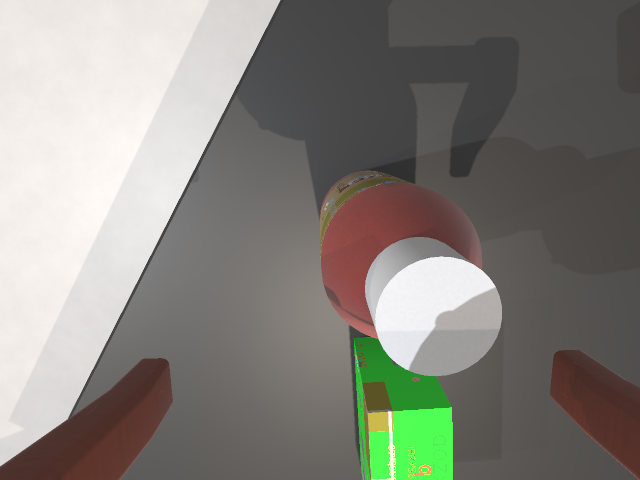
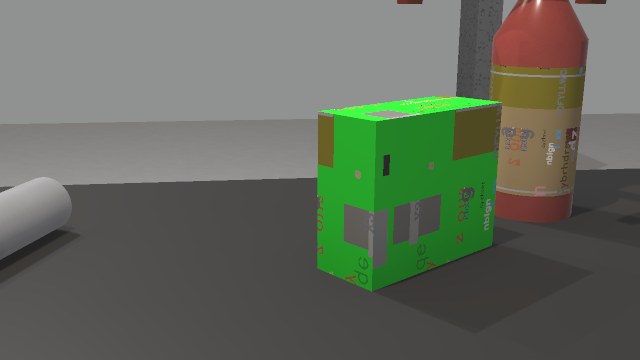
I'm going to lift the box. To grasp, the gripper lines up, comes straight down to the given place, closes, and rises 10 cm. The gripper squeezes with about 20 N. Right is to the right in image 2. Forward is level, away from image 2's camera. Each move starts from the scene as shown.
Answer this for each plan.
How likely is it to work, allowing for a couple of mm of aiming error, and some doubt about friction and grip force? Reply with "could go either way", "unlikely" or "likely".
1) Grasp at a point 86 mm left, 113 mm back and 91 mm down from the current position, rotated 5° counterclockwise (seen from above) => unlikely
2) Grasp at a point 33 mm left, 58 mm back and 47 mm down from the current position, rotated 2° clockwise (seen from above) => could go either way
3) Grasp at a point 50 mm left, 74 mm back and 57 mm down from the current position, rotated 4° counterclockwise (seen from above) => likely
